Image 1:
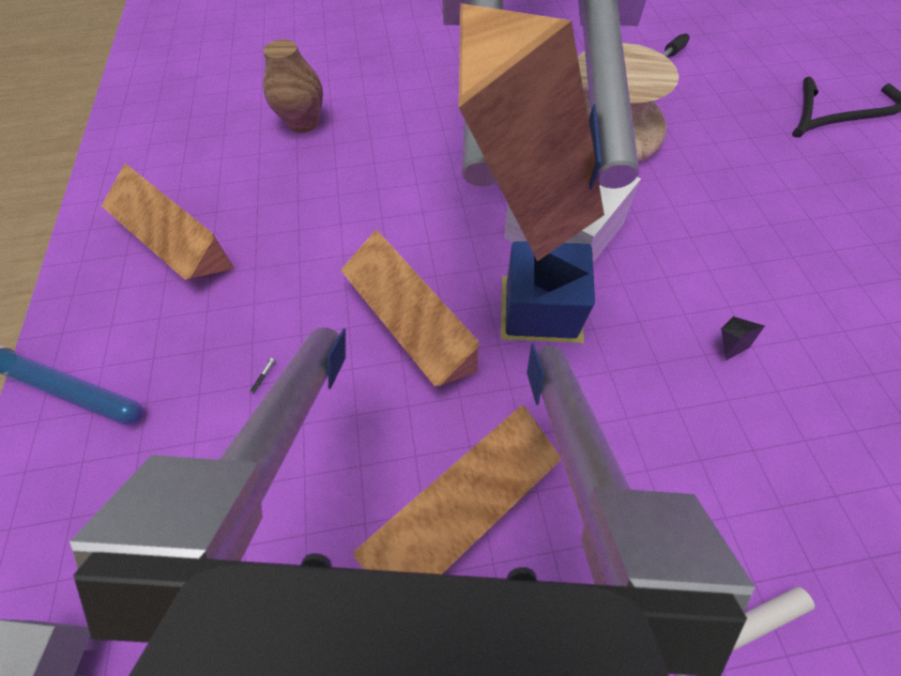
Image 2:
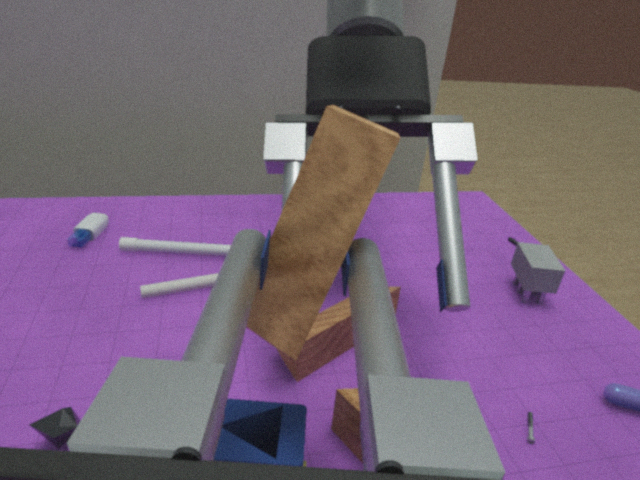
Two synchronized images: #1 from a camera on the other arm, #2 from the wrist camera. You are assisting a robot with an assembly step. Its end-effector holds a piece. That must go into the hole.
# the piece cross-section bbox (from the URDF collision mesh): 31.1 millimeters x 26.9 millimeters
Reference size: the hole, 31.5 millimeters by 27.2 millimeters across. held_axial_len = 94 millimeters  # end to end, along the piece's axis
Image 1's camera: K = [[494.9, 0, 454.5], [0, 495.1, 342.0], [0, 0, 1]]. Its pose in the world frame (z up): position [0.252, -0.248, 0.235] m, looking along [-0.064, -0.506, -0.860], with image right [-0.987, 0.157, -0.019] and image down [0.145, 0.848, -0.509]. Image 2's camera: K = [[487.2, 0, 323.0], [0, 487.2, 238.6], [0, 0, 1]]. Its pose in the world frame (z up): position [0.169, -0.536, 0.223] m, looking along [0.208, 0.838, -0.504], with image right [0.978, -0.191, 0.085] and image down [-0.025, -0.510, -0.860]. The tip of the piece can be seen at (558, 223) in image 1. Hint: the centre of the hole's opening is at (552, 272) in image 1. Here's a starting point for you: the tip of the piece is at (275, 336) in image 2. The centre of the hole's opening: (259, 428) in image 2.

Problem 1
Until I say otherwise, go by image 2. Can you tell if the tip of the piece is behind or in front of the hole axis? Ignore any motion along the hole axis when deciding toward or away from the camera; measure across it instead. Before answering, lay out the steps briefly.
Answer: Image 2: tip at (275, 336), hole at (259, 428)
Image 1: tip at (558, 223), hole at (552, 272)
Let g be the gap along the axis, d the offset away from image 2's camera, and s the offset to the right in image 2
s ≈ 4.8 mm
In image 2 it looks 35.5 mm out along the axis: 0.71 g + 0.7 d - 0.01 s = 35.5
In image 1 it looks 19.3 mm out along the axis: 0.54 g - 0.79 d - 0.28 s = 19.3
Solving: g = 45.3 mm, d = 4.8 mm
=> behind
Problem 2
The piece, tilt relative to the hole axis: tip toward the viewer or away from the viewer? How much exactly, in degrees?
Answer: 7 deg toward
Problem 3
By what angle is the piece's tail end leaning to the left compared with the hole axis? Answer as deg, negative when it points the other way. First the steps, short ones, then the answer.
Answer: Tip at (275, 336)
50 mm back along its center line: (324, 228)
If it were straight, that would be at (282, 224)
The difference has a component of 43.4 px to the right
At about 2.61 px/mm, that's 43.4 / 2.61 = 16.6 mm
Its tail end leans asin(16.6 / 50) = 19° that way, so its tip points to the left
=> -19
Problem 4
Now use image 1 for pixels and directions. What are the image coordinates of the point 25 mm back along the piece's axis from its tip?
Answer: (547, 191)
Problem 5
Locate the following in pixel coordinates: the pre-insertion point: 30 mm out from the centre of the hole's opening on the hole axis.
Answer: (562, 236)
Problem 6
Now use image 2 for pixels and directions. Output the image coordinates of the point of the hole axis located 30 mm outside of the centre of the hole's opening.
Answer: (262, 373)
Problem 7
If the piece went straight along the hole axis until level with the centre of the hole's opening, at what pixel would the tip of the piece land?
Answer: (270, 421)
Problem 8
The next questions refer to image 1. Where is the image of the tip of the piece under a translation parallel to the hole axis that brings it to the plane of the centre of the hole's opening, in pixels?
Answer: (543, 280)
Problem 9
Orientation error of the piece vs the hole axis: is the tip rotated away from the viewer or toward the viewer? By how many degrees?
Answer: 14 deg away
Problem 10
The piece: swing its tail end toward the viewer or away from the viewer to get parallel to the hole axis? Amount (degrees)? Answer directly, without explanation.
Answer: 14 deg away
